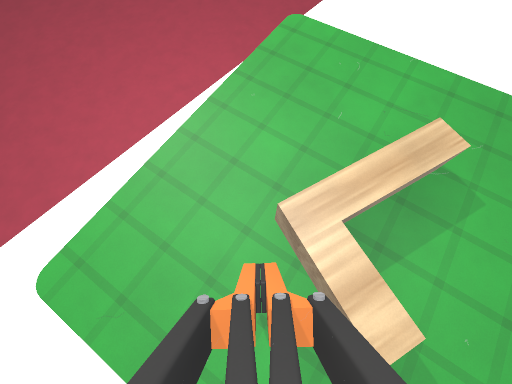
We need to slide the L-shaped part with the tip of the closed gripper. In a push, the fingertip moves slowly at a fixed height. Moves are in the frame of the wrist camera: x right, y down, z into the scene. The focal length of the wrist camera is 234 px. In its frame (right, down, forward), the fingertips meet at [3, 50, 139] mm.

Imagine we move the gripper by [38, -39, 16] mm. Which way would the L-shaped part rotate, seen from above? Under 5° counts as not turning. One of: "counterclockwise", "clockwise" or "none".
clockwise

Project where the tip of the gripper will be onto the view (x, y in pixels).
[316, 207]

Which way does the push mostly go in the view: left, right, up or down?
up

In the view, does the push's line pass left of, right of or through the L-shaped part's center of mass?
Left of it

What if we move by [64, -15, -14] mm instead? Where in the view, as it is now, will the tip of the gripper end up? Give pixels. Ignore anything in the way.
[380, 257]
